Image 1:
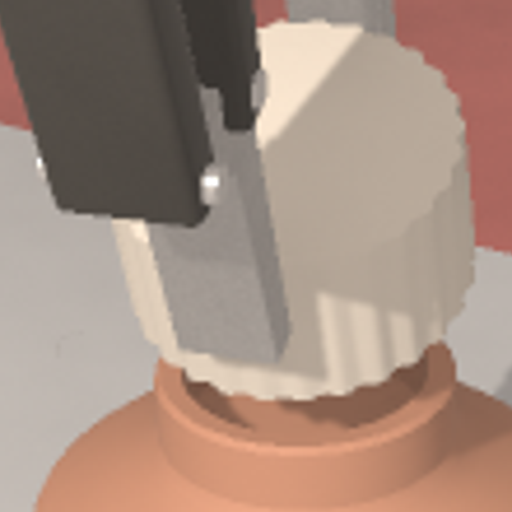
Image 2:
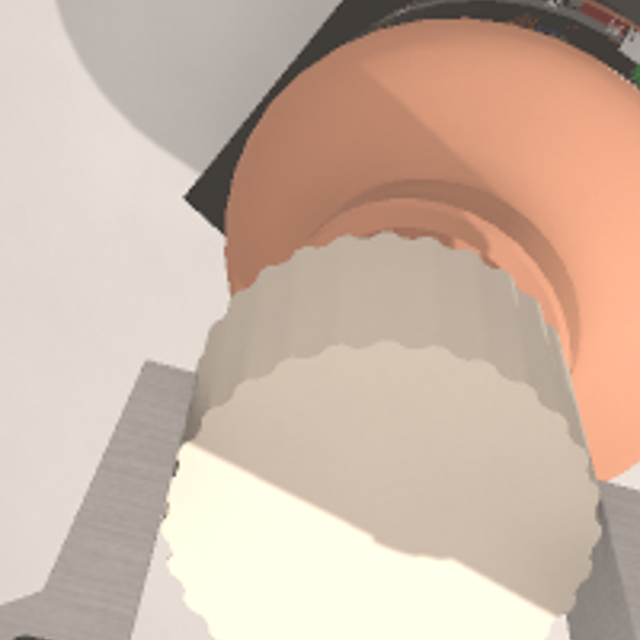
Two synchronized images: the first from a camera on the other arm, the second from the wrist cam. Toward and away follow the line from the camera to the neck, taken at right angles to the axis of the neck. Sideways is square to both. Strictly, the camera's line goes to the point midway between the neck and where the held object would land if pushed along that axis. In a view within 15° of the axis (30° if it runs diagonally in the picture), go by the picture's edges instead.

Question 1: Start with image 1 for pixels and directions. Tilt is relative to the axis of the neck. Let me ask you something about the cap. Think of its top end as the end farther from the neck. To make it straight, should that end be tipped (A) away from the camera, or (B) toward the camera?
A
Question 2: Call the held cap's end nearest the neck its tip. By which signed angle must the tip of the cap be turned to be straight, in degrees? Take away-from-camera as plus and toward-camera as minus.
-17°
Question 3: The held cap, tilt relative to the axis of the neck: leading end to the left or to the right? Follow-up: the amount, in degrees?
5° right
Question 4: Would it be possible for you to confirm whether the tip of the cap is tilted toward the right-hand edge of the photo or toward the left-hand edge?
It is tilted toward the right-hand edge.
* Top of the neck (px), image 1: [304, 366]
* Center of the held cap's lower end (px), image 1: [302, 268]
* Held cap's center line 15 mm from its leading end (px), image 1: [289, 192]
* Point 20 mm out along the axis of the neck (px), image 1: [300, 243]
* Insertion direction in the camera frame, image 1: [0.05, 0.86, 0.51]
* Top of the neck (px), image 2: [417, 345]
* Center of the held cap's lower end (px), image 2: [383, 400]
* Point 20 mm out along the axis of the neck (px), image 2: [373, 416]
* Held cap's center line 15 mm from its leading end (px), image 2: [382, 476]
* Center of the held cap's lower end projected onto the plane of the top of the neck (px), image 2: [417, 345]
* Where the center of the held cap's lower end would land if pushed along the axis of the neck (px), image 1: [305, 366]
